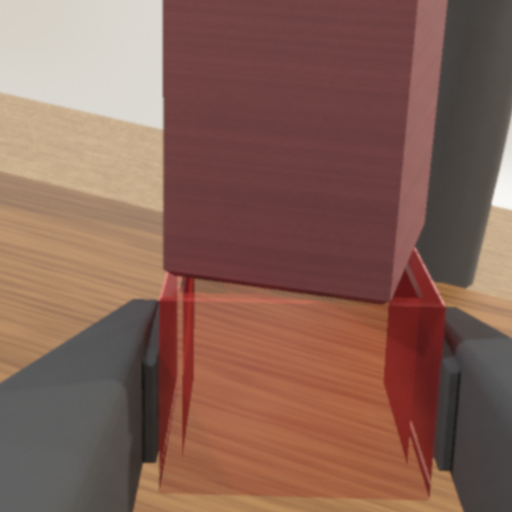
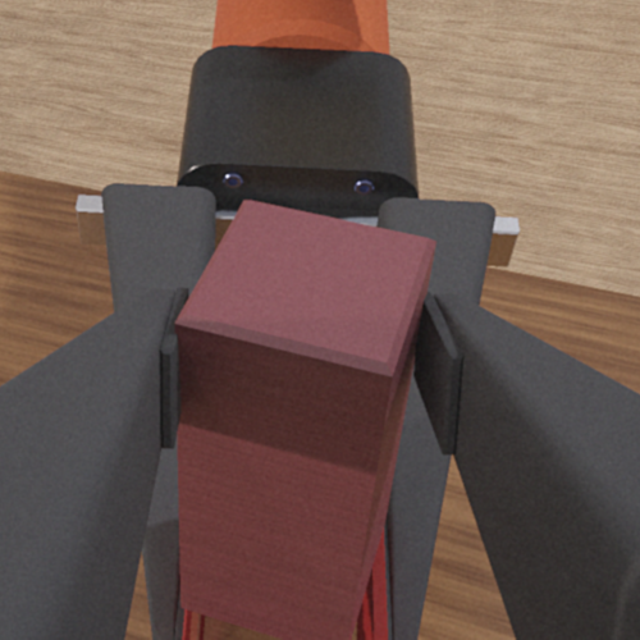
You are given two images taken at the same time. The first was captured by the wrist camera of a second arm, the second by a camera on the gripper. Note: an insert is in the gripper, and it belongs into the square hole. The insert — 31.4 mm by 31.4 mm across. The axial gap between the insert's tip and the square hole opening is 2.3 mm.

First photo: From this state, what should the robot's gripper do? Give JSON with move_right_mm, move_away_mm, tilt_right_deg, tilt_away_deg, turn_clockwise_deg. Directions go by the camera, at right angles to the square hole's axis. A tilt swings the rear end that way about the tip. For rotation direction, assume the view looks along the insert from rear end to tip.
{"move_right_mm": -0.5, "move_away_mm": 2.8, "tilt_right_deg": -1, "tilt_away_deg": 7, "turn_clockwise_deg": -15}
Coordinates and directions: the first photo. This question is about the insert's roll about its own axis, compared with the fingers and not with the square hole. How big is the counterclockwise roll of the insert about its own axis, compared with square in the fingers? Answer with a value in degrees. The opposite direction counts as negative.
-17.0
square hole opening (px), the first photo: (297, 262)
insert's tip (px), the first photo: (300, 252)
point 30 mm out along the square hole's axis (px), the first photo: (305, 57)
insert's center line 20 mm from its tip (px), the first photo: (308, 118)
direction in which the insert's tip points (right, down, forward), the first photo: [-0.02, 0.90, 0.43]
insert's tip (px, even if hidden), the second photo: (285, 568)
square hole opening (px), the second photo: (286, 587)
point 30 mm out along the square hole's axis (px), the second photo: (296, 504)
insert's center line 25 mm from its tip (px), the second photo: (293, 485)
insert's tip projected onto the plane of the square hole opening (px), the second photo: (285, 574)
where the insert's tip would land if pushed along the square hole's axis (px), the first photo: (300, 267)
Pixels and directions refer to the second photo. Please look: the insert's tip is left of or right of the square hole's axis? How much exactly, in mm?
0.6 mm left
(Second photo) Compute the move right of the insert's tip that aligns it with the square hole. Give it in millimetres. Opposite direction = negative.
0.6
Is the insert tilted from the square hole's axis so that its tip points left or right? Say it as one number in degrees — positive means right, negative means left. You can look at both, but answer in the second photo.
0.9
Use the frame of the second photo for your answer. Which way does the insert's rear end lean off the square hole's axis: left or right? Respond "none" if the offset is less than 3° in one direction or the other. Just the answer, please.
none
